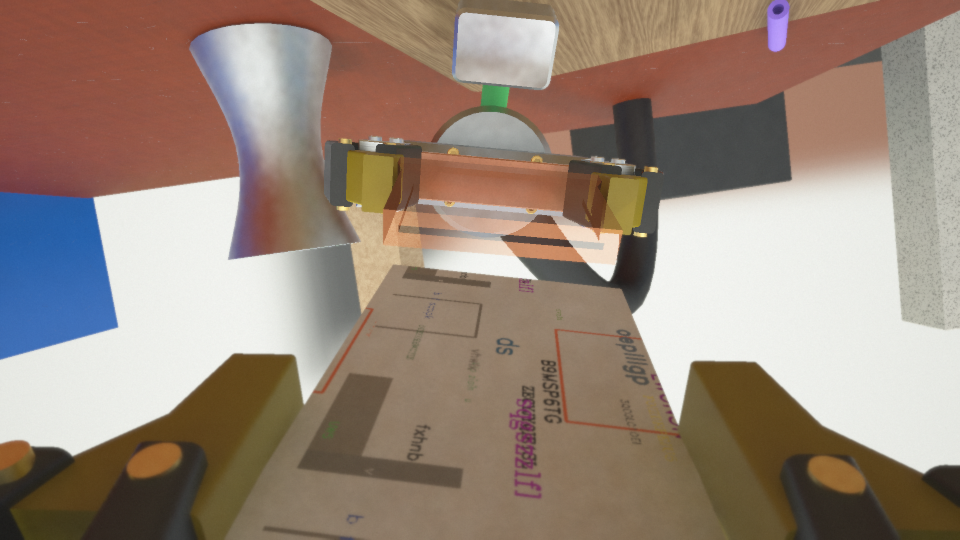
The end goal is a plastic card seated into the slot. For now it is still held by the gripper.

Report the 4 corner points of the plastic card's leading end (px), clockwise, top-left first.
(399, 264), (615, 287), (614, 291), (398, 268)

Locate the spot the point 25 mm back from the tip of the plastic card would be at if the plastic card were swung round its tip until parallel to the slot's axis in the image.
(511, 339)

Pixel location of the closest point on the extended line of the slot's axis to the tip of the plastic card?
(504, 271)

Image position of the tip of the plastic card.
(506, 277)

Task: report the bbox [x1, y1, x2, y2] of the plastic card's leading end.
[398, 264, 615, 291]

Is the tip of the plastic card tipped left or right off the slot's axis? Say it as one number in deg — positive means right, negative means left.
3.6

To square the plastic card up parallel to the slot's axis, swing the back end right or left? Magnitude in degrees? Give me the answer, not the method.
Right, 3.6°

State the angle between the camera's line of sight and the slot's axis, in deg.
24.3°

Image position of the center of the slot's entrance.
(501, 237)

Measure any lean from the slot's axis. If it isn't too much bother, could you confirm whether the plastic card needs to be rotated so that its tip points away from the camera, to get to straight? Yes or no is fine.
No

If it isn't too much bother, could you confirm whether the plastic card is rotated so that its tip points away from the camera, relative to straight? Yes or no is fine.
Yes

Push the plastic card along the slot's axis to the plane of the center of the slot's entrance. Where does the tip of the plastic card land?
(503, 243)

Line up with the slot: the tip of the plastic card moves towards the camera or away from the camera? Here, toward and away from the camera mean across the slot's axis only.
Towards

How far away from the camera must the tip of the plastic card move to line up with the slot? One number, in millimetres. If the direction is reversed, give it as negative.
-1.6

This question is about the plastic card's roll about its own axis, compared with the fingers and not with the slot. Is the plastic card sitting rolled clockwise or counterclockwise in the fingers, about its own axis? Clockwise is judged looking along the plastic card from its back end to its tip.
Clockwise

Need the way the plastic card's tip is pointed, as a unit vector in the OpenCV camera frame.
[0.08, -0.37, 0.93]

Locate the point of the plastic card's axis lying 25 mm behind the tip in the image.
(501, 327)
